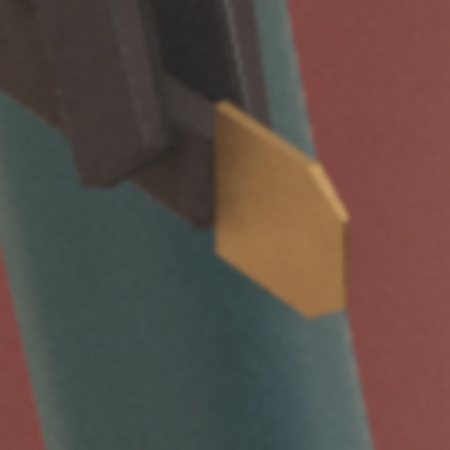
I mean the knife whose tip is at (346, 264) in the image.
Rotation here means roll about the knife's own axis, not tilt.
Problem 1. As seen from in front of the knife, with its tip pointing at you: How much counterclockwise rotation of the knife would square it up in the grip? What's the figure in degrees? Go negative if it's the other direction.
-19
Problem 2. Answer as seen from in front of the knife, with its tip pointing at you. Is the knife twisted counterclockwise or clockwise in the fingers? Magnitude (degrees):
counterclockwise, 19 degrees
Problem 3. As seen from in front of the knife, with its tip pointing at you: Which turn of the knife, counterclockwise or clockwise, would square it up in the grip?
clockwise
